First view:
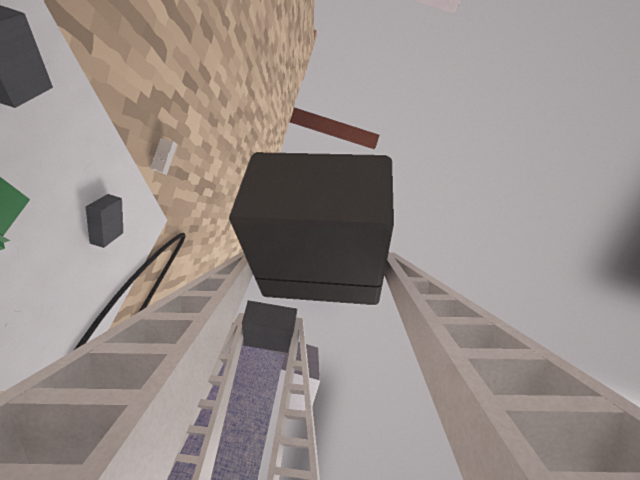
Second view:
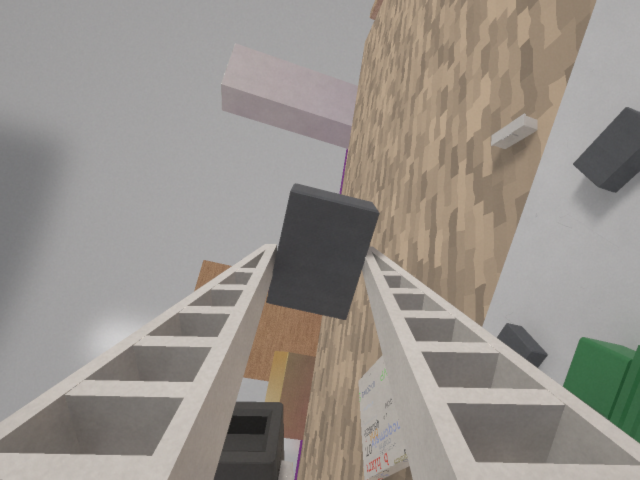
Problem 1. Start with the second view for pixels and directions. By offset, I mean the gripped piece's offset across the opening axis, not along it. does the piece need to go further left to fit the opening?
yes
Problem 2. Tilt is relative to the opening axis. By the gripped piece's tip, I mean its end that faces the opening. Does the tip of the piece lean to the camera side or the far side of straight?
It leans to the far side, by 3°.
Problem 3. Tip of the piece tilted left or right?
Left
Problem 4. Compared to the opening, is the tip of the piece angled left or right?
Left.
